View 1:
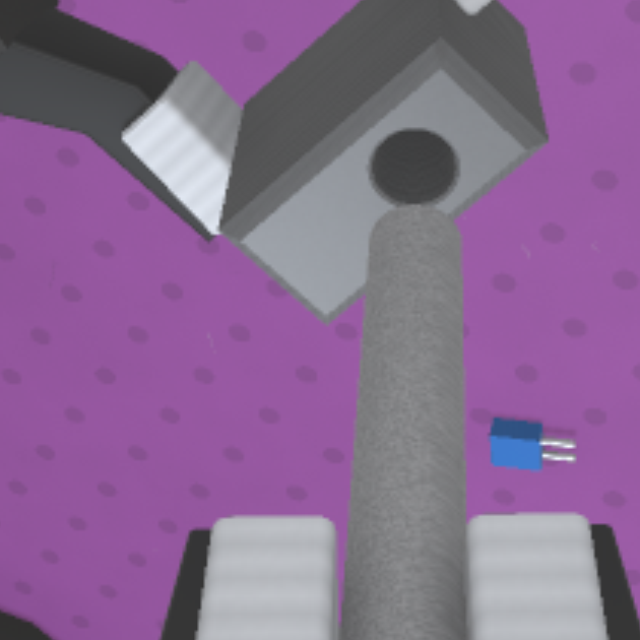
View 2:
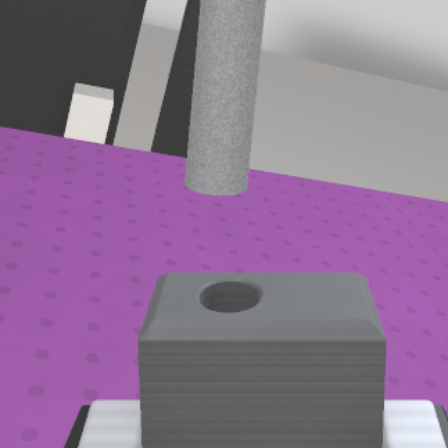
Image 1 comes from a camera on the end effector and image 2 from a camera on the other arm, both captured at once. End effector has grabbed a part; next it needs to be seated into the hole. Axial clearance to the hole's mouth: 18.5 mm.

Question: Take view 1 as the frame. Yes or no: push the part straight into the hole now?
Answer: No. Tilt the part's tail end 2.2° to the right and 6.2° toward the viewer, pivoting on its tip. Shift the part 2.7 mm away from the viewer. Then push it straight in.
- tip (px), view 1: (415,242)
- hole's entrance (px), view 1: (414,168)
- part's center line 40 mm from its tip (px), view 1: (404,608)
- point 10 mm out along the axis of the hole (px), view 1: (415,218)
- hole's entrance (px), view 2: (229,294)
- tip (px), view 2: (215,185)
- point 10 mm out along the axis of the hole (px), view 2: (229,233)
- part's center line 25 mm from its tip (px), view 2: (232,14)
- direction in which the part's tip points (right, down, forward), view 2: [-0.10, 0.99, 0.13]
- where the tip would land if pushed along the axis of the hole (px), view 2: (217,301)
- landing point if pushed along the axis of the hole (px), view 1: (412,147)
